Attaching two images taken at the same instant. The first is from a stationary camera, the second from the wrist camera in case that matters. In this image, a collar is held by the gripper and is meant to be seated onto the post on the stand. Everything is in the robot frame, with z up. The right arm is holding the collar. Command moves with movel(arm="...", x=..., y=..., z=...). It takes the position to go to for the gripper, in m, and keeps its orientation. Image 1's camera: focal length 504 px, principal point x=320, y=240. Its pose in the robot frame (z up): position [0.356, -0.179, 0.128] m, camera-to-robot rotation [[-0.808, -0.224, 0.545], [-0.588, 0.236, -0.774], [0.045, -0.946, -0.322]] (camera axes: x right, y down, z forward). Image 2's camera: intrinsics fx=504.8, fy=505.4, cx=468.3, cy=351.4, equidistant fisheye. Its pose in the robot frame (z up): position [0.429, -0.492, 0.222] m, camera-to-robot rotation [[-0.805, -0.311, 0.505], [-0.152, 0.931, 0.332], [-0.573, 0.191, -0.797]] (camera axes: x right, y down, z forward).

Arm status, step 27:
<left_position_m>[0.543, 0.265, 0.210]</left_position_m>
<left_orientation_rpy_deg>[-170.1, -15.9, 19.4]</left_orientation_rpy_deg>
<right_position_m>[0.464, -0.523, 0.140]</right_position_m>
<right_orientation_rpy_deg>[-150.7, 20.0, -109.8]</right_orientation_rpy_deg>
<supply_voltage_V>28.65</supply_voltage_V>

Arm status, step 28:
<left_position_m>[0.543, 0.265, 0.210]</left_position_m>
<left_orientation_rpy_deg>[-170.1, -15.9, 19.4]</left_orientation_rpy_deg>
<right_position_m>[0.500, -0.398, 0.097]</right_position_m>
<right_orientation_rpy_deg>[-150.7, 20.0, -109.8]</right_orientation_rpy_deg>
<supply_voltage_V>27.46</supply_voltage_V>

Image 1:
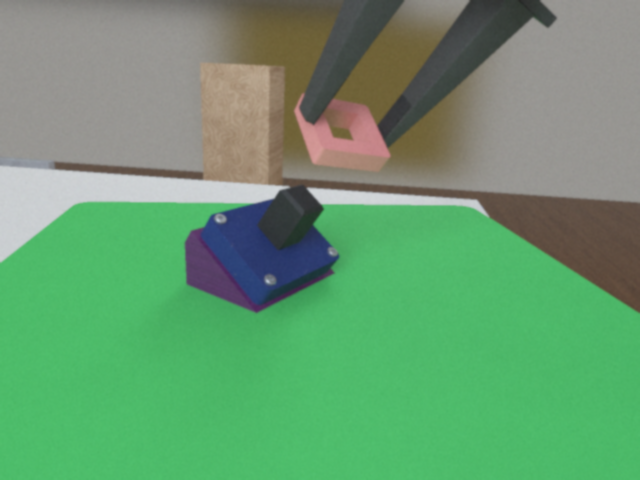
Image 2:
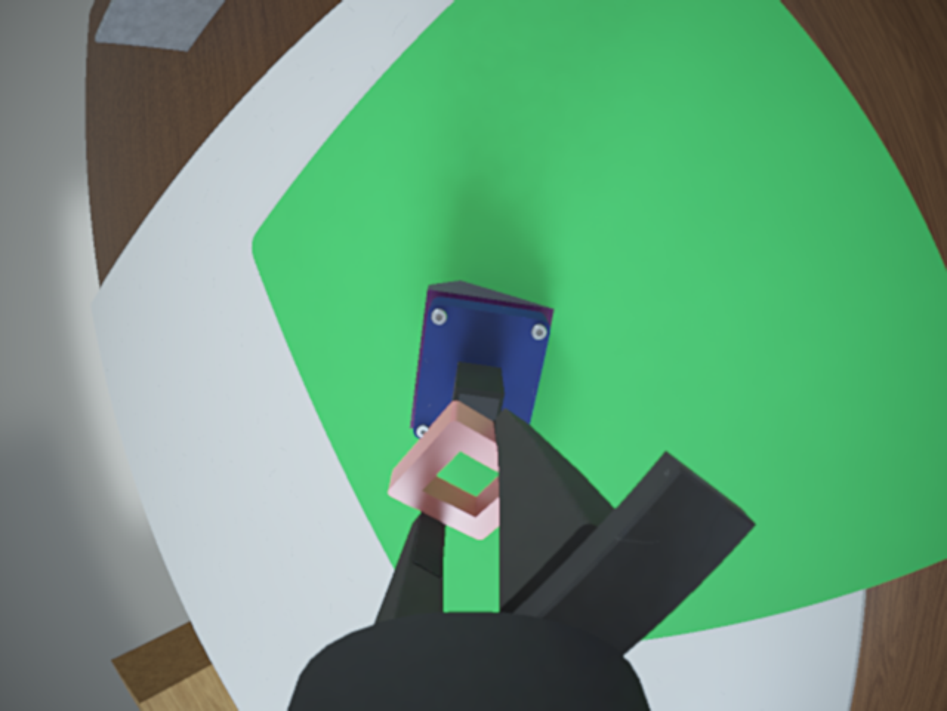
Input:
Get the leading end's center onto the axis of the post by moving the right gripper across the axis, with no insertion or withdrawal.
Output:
movel(arm="right", x=0.498, y=-0.398, z=0.096)
